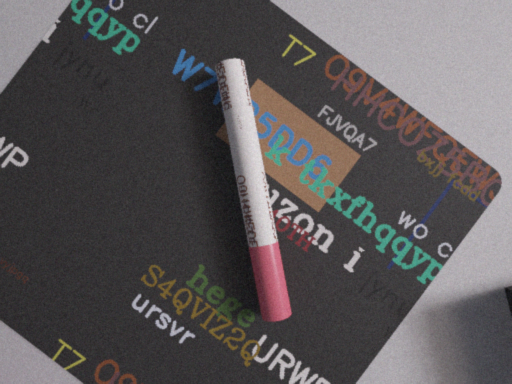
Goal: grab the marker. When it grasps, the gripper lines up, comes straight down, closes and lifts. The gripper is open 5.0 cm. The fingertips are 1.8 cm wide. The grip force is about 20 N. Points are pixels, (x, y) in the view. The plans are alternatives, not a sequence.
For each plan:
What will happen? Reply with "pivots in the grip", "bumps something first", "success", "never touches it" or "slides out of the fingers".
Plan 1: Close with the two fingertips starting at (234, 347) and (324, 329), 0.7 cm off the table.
never touches it
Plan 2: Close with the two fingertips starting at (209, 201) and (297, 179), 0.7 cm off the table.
success
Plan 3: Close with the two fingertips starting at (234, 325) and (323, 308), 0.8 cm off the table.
success
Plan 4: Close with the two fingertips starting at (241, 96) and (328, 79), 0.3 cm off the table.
bumps something first
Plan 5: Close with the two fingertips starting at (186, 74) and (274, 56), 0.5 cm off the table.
success
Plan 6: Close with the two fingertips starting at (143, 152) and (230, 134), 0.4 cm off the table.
bumps something first
